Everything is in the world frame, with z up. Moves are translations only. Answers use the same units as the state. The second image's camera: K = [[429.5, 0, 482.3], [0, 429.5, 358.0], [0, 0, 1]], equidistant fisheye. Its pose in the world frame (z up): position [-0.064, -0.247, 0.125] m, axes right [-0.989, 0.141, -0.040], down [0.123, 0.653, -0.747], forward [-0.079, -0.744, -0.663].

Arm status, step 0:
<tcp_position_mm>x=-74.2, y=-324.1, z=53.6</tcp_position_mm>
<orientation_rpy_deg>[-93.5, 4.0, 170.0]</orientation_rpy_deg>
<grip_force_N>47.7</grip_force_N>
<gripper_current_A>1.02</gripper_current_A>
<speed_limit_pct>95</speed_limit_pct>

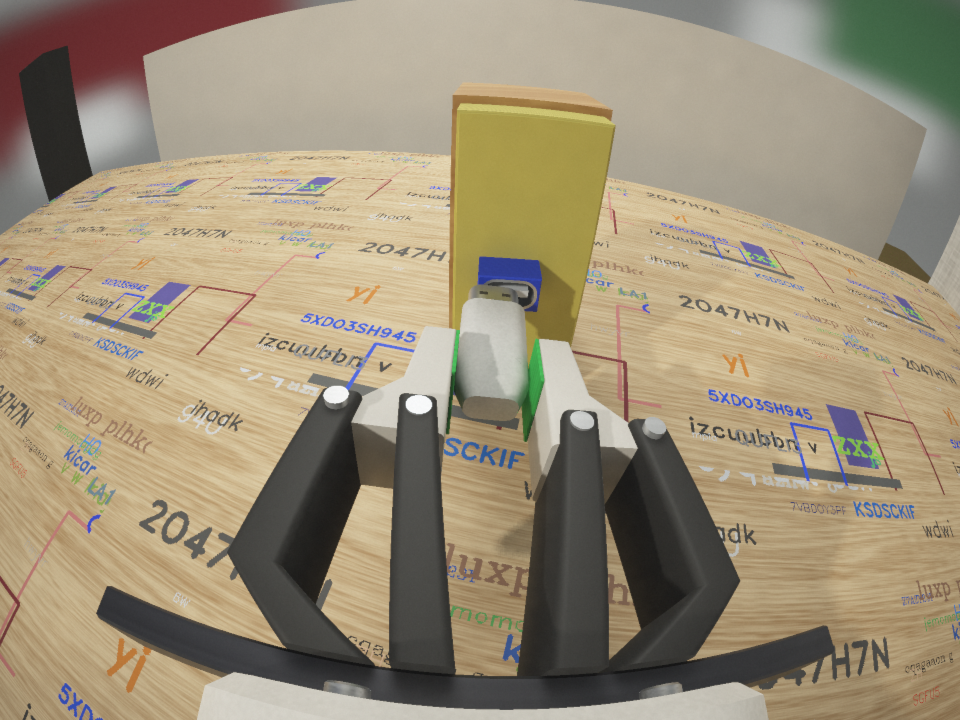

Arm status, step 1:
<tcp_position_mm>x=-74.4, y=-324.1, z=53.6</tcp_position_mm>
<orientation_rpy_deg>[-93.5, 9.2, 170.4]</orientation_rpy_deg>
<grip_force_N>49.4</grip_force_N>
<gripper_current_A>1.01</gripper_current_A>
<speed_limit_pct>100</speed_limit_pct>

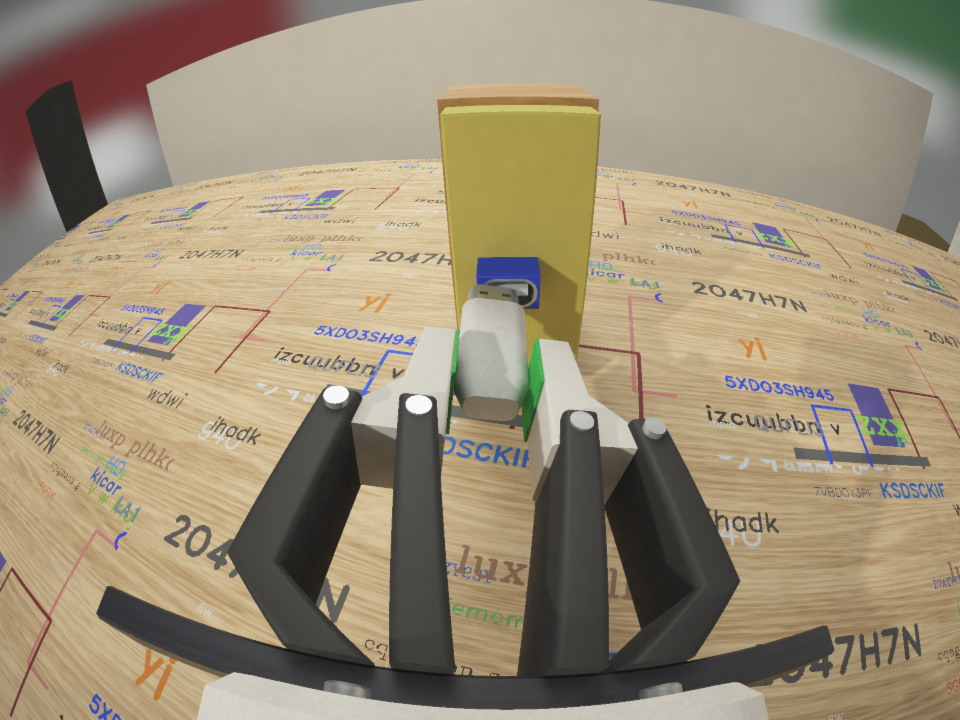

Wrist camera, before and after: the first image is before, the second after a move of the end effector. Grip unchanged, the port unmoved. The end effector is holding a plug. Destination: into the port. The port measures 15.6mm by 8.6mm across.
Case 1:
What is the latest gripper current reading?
1.01 A

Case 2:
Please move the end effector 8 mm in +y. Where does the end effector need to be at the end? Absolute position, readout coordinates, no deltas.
x=-74.4, y=-316.1, z=53.6
